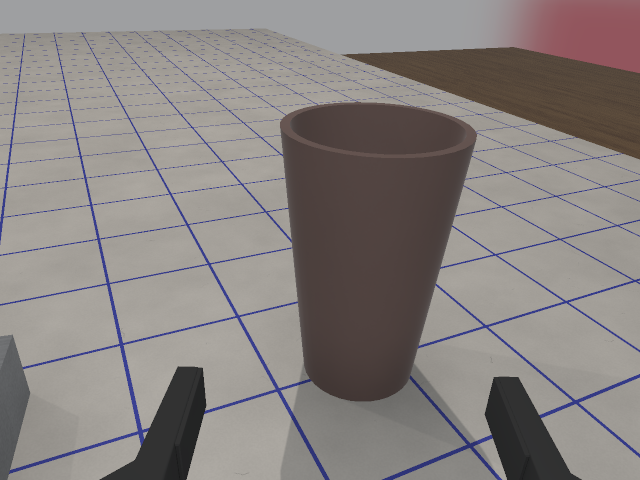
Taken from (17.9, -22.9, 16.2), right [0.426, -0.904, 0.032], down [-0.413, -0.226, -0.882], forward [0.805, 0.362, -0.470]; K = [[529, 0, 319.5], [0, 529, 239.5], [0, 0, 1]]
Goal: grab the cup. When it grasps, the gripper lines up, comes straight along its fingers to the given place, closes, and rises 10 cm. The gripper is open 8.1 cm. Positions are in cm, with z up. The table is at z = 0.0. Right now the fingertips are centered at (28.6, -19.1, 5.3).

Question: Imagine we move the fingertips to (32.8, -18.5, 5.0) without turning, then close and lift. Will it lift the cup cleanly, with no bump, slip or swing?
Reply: No
